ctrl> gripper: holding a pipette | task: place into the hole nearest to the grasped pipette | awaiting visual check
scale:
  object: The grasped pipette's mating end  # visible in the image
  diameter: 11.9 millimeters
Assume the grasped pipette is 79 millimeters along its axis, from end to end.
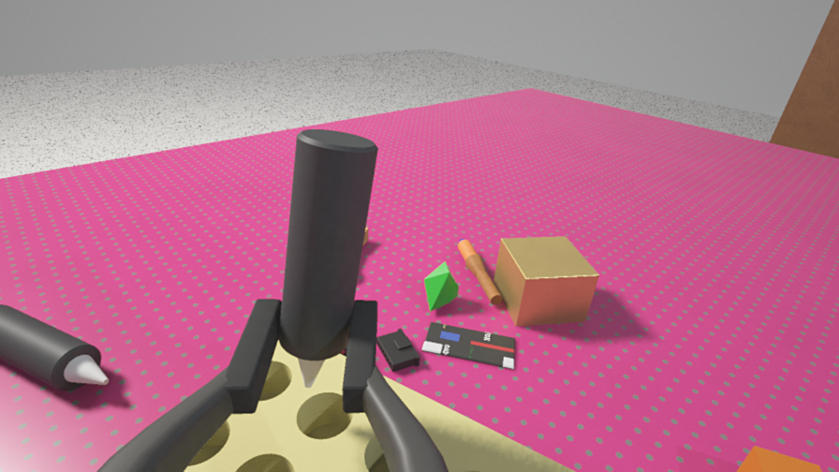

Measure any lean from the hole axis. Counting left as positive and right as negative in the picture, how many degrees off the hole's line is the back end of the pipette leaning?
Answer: -10°
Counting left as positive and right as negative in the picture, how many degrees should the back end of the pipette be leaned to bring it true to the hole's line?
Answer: 10°
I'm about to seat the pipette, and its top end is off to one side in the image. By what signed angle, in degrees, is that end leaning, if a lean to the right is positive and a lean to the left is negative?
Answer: 10°
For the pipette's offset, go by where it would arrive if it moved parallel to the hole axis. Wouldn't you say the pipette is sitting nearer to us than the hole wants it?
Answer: No
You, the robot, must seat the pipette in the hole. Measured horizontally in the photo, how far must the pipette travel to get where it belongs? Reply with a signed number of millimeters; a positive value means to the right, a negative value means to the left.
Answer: +4.5 mm
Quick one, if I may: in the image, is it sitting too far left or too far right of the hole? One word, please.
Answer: left
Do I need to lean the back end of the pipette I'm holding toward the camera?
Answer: Yes.
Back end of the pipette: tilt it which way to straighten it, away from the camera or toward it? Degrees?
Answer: Toward the camera, 6°
